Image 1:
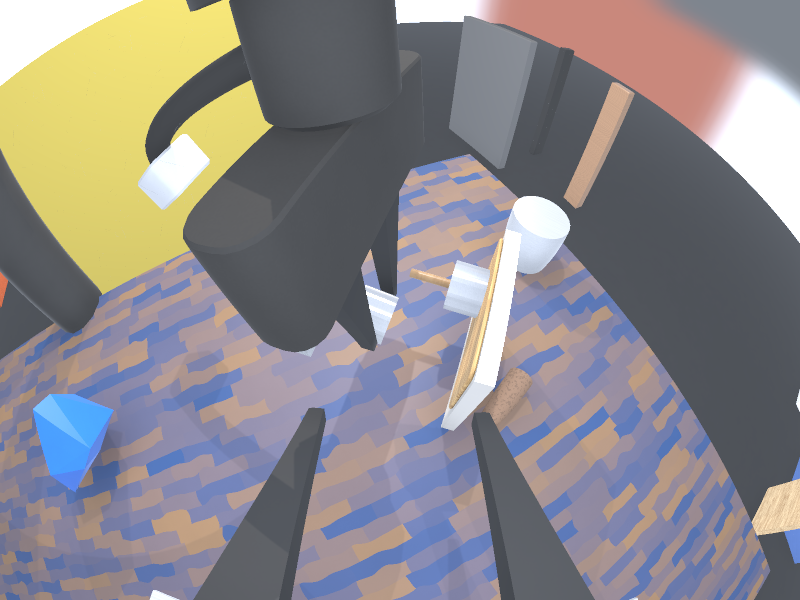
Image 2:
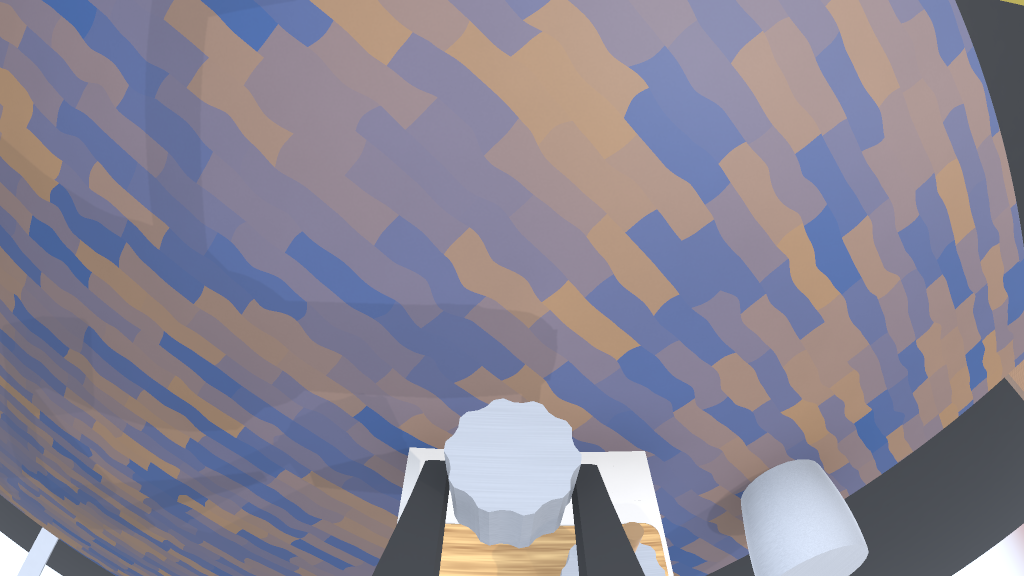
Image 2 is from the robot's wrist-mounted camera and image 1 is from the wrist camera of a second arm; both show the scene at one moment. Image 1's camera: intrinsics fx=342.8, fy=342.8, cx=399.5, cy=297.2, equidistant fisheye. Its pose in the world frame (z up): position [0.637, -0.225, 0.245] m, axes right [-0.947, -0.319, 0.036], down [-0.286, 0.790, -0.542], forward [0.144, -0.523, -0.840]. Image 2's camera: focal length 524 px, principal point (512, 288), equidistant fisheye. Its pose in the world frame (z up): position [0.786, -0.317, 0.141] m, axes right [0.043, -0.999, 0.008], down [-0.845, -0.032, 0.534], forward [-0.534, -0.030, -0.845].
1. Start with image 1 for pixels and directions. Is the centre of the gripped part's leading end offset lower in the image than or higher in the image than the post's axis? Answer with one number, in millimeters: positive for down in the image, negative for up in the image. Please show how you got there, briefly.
Leading end at (389, 321), post at (410, 272)
Gap along the axis ≈ 2.8 mm
Pushed straight on, it lands at (393, 322)
Its miss has a component of 52.8 px down in the image
Scale that way ≈ 1.59 px/mm
Offset = 52.8 / 1.59 = 33.2 mm
=> 33.2

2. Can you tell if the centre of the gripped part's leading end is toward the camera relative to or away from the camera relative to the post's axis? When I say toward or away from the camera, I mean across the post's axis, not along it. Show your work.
Image 1: leading end at (389, 321), post at (410, 272)
Image 2: leading end at (510, 493), post at (633, 530)
Let g be the gap along the axis, d the offset away from image 1's camera, and s the offset downward in image 1
s ≈ 33.1 mm
In image 1 it looks 4.2 mm out along the axis: 0.99 g - 0.13 d + 0.01 s = 4.2
In image 2 it looks -2.9 mm out along the axis: 0.56 g + 0.83 d + 0.06 s = -2.9
Solving: g = 2.9 mm, d = -7.8 mm
=> Toward

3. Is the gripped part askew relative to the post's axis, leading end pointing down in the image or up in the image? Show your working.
Leading end at (389, 321)
10 mm back along its center line: (374, 315)
If it were straight, that would be at (374, 316)
The difference has a component of 1.3 px up in the image
At about 1.6 px/mm, that's 1.3 / 1.6 = 0.8 mm
Its back end leans asin(0.8 / 10) = 5° that way, so its leading end points down in the image
=> Down

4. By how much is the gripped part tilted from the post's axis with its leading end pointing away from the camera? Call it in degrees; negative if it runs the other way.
9
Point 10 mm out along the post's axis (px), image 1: (396, 268)
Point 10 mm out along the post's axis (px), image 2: (641, 510)
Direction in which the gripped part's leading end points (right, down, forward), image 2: [-0.03, 0.74, 0.67]
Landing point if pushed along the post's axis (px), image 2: (509, 499)

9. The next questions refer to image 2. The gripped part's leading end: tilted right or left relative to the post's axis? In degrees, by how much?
Left, 2°

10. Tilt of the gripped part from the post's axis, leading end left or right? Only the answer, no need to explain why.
Left

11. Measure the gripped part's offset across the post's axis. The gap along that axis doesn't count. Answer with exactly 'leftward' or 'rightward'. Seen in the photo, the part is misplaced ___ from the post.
leftward

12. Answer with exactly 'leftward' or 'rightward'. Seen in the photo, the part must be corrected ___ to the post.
rightward
